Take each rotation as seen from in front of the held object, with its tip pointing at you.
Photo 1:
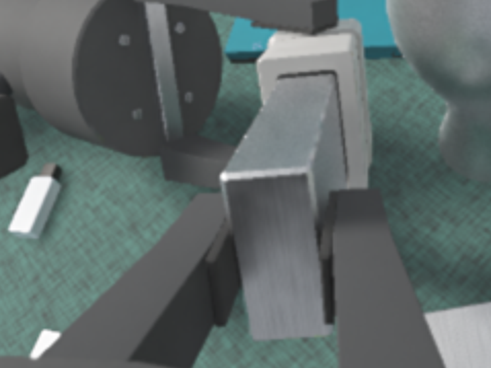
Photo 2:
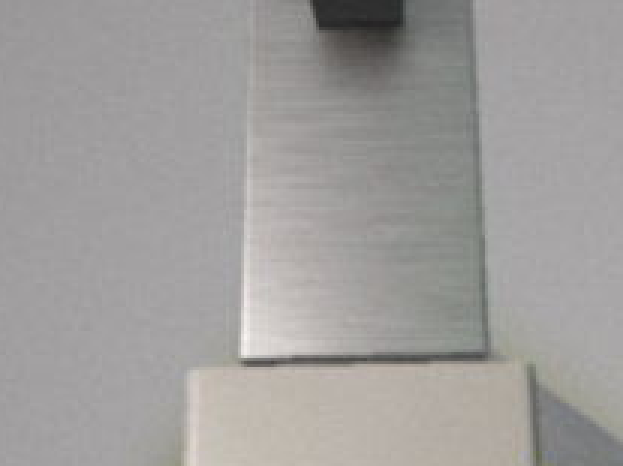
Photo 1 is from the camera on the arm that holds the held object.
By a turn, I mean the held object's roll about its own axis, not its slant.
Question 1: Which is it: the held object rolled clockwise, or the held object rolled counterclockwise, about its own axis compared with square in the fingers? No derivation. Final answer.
Clockwise
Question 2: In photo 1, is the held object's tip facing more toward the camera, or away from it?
Away
